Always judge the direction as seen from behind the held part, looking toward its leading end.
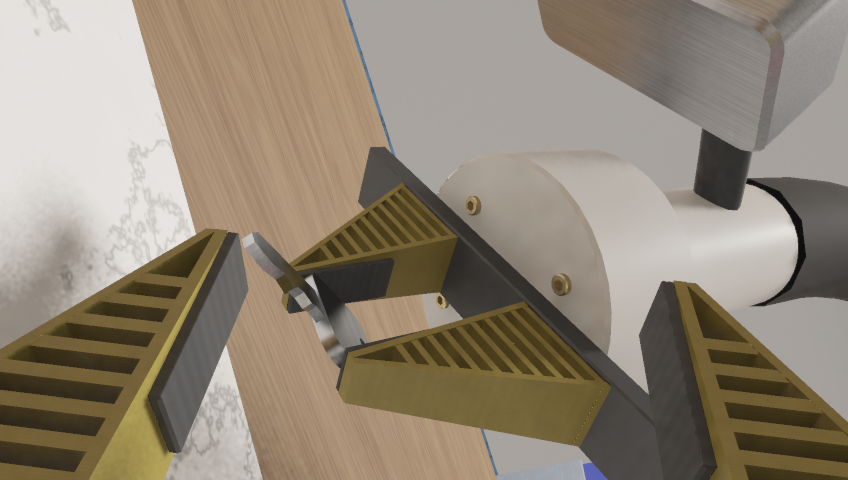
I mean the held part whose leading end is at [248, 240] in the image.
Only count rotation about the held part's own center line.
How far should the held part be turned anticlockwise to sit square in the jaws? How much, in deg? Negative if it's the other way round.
-10
